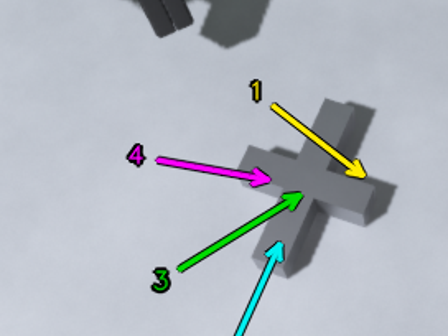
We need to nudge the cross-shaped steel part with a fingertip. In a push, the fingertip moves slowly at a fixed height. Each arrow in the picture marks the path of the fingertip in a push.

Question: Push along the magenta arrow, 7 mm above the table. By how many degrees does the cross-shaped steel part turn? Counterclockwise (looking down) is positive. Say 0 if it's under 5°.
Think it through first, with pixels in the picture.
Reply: The push goes from [158, 160] to [267, 179].
In the picture, it goes mostly right.
The center of mass is at [307, 186].
The push's line passes through the center of mass.
Pushing right, through the center of mass, slides it with almost no turn.
Answer: 0
